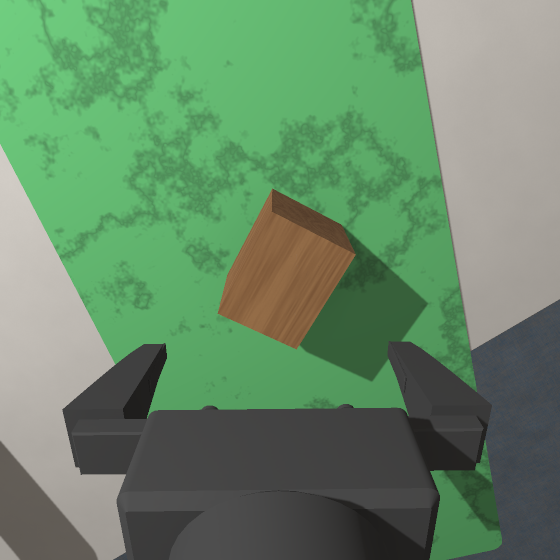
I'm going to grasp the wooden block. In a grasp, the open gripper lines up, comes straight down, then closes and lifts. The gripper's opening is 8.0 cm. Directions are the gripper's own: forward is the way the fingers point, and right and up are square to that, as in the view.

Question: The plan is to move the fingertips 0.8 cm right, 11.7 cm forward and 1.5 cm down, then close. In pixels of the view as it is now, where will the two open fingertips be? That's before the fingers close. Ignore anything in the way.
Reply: (224, 270) and (356, 269)

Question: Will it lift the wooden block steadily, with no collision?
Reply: Yes

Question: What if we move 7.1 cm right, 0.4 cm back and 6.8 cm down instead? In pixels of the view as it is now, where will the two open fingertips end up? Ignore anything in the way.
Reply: (355, 497) and (549, 495)

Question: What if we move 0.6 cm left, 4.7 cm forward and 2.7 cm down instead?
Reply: (181, 347) and (349, 346)

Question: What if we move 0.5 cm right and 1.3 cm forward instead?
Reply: (187, 332) and (393, 330)

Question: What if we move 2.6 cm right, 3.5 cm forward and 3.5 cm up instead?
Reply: (242, 228) and (440, 227)

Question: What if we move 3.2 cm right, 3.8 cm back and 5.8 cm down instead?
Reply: (254, 558) and (492, 555)

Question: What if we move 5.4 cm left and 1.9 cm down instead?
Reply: (26, 396) and (239, 394)

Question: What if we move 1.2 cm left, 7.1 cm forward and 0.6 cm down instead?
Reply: (174, 286) and (332, 285)

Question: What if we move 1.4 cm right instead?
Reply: (204, 349) and (425, 347)
